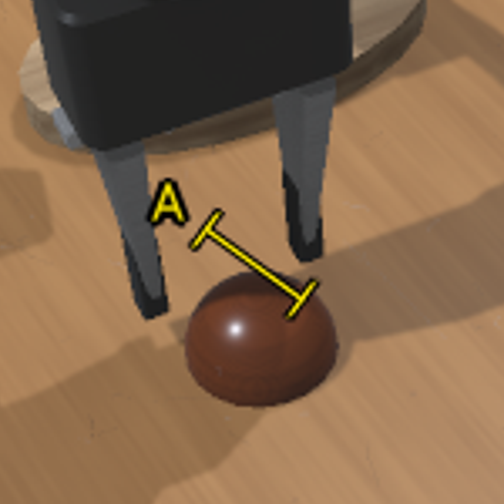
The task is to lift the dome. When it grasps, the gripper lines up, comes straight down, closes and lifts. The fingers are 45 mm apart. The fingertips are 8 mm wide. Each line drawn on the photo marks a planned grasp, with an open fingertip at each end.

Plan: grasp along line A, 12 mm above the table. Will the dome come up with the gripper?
No
